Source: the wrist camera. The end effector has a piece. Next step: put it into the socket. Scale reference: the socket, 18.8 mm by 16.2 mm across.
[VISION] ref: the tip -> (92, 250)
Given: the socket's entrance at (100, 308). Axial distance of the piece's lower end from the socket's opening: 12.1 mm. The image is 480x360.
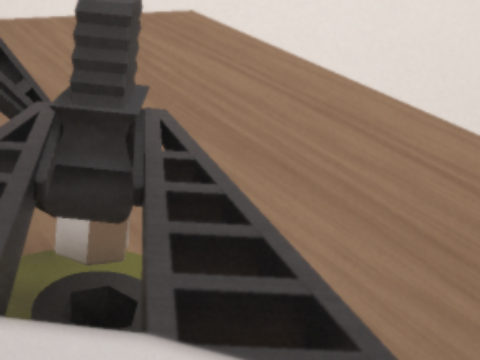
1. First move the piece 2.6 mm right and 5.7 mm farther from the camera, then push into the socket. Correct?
Not yet. That move goes the wrong way. Swing the piece's upper end 8° closer to the camera, pivoting on its tip. Twist it 4° clockwise, as seen from its upper end. Shift the piece 2.6 mm right and 5.7 mm closer to the camera. Then guide it straight in.
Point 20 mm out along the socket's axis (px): (104, 233)
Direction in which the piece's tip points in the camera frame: [-0.09, 0.98, 0.20]
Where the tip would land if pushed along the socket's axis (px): (90, 293)
